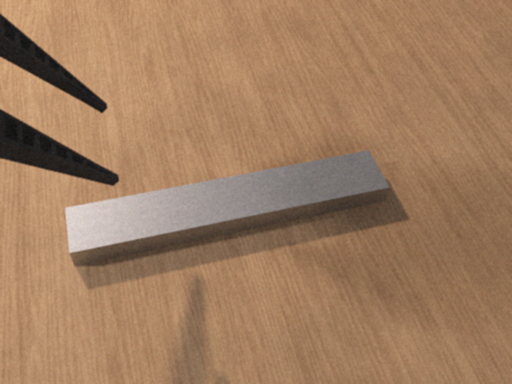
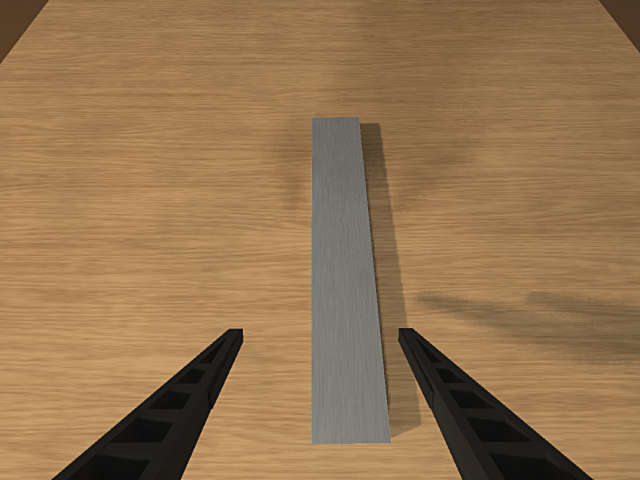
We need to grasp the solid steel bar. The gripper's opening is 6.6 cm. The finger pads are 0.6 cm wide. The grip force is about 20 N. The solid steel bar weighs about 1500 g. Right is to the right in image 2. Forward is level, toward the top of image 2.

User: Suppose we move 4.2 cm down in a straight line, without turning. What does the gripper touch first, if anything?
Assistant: Nothing
